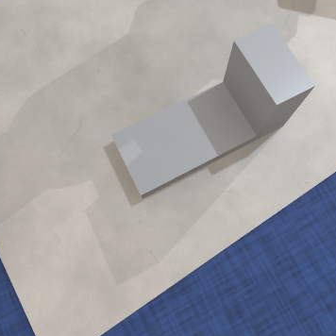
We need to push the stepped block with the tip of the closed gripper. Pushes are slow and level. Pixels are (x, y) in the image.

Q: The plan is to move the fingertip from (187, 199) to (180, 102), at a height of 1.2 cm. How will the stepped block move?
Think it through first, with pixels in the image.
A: In the image, it goes mostly up.
The center of mass is at (228, 109). Projected to the push's height, it's at (226, 116).
The push's line passes left of the center of mass.
Pushing up, left of the center of mass, turns it clockwise.
Answer: It slides, and turns clockwise by about 55° (seen from above).
